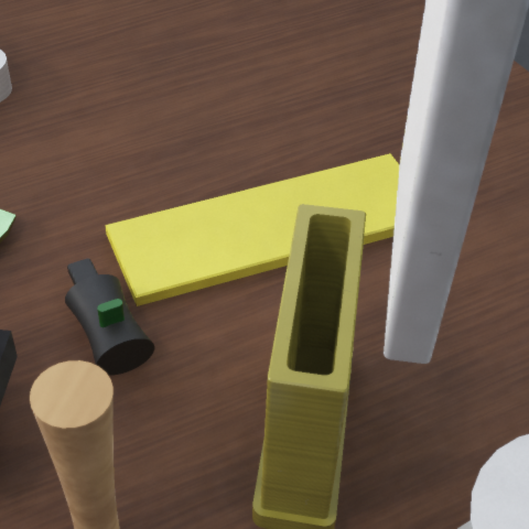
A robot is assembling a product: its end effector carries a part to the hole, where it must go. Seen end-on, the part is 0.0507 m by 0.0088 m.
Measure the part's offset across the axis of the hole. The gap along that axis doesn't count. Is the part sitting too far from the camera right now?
No

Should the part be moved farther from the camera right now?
Yes

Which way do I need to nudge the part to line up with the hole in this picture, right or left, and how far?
Left, 18.9 mm

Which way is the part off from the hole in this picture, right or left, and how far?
Right, 18.9 mm

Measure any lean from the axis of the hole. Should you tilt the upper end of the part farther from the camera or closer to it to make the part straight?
farther

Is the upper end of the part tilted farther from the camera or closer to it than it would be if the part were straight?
closer
